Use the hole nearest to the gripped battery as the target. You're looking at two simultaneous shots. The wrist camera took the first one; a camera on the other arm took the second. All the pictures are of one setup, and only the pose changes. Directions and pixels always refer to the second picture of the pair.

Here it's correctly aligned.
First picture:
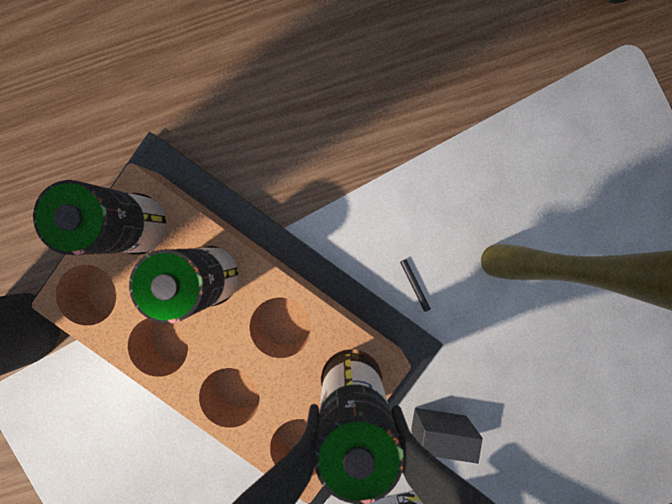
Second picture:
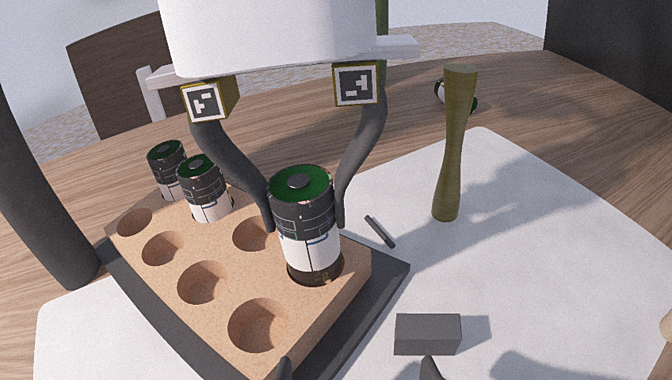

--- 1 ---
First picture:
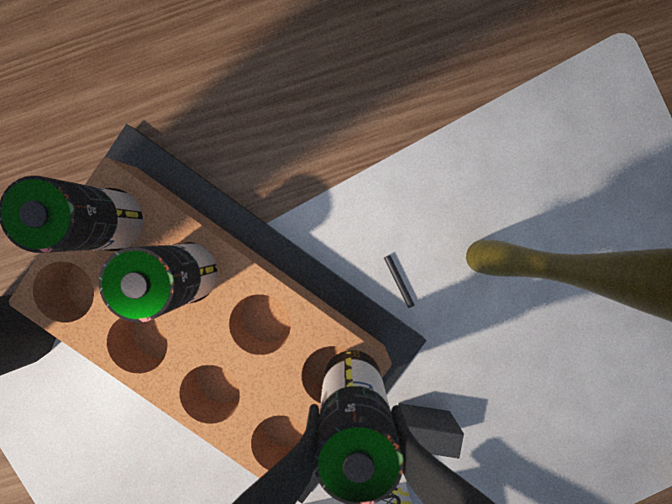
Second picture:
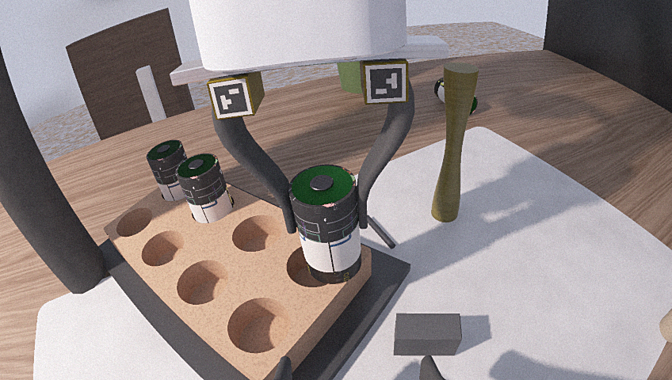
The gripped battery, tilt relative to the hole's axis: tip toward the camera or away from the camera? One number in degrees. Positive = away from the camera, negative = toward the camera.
2
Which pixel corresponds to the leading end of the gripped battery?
(334, 262)
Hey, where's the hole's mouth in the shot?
(315, 263)
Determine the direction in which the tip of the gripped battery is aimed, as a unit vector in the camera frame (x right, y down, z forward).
[0.10, 0.76, 0.64]
